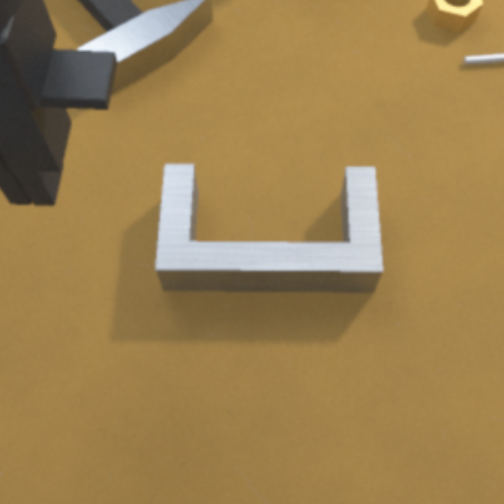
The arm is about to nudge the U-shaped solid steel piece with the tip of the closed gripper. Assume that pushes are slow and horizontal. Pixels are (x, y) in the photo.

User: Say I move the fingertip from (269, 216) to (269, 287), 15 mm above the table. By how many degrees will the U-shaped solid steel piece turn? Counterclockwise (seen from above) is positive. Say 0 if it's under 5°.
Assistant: 0
